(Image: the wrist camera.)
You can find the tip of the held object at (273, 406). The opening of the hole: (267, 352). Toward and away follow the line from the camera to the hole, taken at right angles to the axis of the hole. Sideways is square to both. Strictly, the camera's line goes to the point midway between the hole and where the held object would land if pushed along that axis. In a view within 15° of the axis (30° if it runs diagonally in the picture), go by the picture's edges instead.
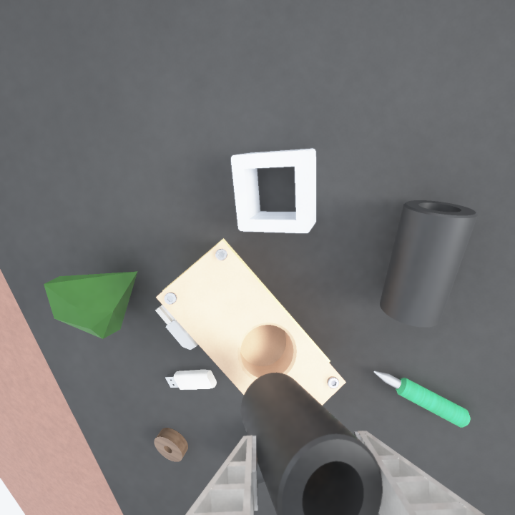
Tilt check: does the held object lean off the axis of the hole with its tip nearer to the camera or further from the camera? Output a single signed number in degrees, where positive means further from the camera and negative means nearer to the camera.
1.4
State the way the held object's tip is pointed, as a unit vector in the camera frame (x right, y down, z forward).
[-0.22, 0.09, 0.97]
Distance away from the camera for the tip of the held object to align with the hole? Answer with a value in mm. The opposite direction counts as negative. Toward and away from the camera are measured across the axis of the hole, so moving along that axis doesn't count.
-12
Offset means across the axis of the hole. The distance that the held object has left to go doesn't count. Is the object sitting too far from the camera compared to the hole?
Yes
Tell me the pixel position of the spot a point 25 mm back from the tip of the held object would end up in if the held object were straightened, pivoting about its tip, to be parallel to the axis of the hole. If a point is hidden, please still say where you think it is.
(285, 442)
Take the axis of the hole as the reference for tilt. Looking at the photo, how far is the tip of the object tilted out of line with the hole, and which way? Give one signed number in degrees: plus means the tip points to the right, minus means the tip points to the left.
-7.5°
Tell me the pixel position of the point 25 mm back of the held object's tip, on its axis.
(293, 436)
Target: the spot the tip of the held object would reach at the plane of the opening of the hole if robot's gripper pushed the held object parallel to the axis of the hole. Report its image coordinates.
(263, 377)
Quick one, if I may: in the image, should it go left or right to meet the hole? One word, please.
right
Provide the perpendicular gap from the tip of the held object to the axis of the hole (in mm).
13
